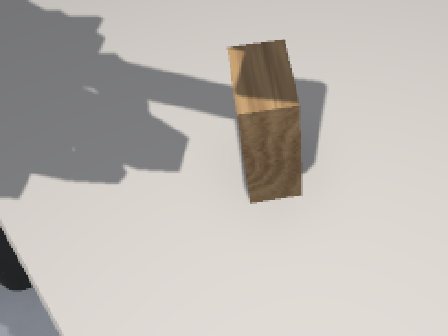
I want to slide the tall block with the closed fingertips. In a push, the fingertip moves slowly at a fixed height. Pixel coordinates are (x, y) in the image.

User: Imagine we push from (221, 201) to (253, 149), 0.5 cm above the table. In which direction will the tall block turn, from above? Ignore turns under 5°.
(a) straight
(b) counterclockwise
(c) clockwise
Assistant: c
